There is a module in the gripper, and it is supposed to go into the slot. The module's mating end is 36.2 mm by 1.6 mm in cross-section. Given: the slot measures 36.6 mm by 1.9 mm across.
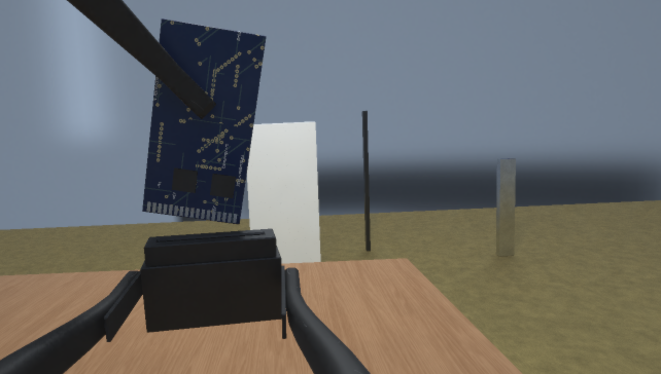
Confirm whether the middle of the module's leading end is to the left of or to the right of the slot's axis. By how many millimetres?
7 mm left
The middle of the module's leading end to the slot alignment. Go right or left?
Right
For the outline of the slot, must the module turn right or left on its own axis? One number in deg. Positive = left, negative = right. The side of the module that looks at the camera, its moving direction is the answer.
-6
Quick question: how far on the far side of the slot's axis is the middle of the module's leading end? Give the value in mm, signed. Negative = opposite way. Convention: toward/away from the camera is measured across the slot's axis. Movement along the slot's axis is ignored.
12
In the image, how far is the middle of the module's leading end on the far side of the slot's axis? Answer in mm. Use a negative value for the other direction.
12
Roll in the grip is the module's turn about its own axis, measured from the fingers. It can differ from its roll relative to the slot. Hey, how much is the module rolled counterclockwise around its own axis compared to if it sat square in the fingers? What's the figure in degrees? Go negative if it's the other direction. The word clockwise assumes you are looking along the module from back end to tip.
-9
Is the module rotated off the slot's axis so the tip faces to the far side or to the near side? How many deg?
0°
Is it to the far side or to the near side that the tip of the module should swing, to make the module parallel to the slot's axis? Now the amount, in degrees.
0°
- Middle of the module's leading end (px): (191, 217)
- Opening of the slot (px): (211, 236)
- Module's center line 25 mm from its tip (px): (199, 152)
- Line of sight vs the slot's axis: 70°
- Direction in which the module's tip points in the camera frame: [-0.15, 0.97, 0.17]
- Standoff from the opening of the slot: 4 mm
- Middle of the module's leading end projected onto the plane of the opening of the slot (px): (192, 227)
